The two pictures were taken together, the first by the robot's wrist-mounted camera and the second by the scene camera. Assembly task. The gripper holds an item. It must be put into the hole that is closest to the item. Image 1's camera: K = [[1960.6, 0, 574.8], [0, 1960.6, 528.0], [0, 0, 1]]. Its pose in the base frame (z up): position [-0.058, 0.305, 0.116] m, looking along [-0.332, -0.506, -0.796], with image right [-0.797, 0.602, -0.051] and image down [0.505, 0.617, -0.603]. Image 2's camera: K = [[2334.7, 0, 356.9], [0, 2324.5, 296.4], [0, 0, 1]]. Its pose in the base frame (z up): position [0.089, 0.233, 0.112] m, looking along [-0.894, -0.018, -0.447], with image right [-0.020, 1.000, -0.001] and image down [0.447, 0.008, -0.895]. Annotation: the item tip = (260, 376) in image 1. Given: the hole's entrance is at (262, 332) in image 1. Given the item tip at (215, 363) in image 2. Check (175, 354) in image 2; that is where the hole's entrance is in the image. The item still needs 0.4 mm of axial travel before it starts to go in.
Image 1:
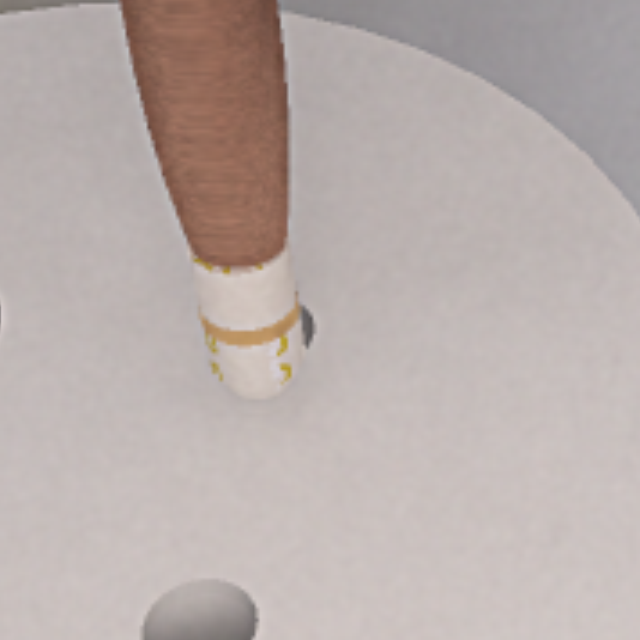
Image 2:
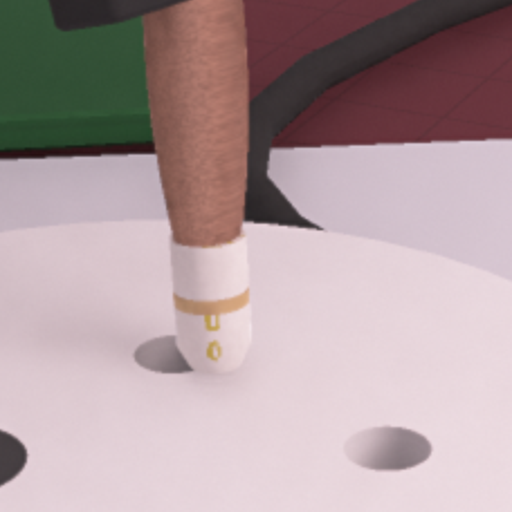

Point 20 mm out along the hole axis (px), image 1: (205, 114)
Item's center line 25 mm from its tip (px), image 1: (210, 72)
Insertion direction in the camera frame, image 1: [0.05, 0.60, 0.80]
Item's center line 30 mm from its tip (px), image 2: (194, 33)
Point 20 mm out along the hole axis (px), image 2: (166, 147)
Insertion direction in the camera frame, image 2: [0.00, 0.89, 0.45]
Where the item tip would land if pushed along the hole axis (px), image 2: (215, 367)
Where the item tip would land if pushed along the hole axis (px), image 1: (261, 380)
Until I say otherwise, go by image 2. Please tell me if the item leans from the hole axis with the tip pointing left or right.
Right
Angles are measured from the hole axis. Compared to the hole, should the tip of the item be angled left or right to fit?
Left.
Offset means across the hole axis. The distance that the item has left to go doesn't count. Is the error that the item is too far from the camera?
No
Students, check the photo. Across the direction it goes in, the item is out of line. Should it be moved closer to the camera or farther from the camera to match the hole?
Farther
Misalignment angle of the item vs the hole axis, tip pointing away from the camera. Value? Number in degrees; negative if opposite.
-5
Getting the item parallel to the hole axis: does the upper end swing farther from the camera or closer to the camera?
Closer
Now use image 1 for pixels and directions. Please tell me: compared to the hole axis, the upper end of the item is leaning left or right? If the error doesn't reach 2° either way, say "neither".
Right
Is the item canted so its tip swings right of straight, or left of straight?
Left
